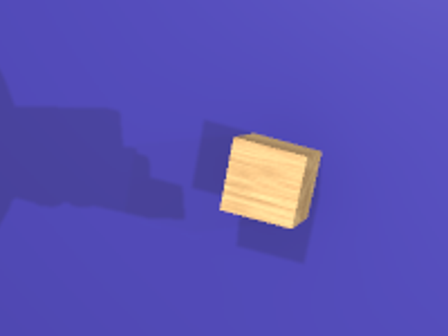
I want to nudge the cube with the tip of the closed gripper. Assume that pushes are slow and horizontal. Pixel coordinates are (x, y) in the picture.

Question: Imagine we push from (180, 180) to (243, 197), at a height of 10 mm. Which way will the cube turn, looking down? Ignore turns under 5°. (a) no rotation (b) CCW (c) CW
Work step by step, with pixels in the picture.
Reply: In the picture, it goes mostly right.
The center of mass is at (272, 179).
The push's line passes below the center of mass.
Pushing right, below the center of mass, turns it counterclockwise.
Answer: b
